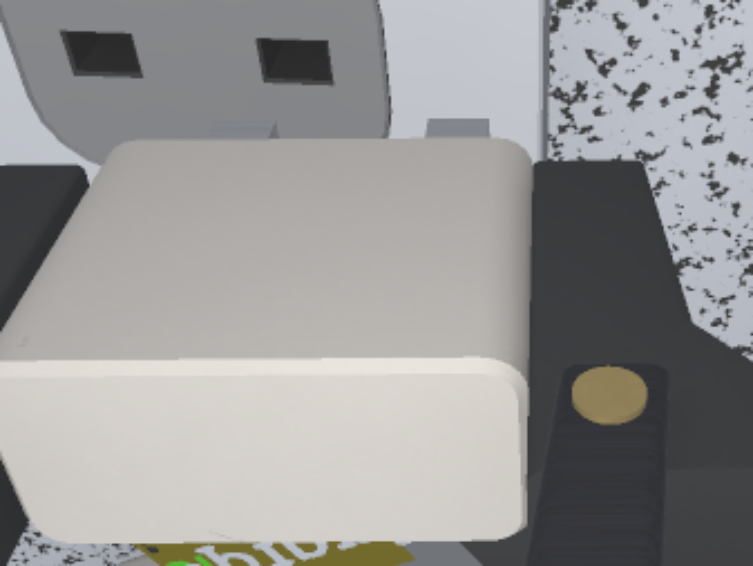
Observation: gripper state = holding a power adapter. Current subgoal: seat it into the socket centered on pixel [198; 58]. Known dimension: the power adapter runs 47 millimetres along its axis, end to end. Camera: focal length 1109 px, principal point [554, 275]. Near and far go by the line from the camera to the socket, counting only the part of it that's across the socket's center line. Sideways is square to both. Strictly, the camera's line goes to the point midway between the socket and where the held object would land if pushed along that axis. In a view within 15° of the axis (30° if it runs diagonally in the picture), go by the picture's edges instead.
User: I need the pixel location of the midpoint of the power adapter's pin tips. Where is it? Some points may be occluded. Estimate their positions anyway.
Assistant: [354, 134]
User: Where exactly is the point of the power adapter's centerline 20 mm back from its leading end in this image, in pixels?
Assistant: [324, 245]
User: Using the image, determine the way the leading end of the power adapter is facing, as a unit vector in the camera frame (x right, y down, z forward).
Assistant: [0.00, -0.60, 0.80]
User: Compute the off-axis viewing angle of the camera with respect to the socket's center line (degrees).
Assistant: 37°
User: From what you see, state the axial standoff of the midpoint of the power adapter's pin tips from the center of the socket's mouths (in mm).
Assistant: 13 mm
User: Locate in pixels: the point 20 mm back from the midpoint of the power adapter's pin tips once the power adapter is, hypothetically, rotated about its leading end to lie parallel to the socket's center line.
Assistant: [315, 261]
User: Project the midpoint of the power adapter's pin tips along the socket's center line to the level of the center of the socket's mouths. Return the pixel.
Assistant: [374, 69]
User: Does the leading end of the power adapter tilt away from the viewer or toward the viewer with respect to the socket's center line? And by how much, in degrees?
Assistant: Away, 6°
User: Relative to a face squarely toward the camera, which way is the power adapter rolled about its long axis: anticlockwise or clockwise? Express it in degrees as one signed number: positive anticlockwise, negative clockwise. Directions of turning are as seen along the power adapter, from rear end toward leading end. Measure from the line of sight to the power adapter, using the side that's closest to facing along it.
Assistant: +20
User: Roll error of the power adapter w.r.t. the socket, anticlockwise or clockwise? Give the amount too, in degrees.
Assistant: Anticlockwise, 1°
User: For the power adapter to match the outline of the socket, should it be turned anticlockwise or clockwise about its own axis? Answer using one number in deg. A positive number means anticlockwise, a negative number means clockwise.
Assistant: -1
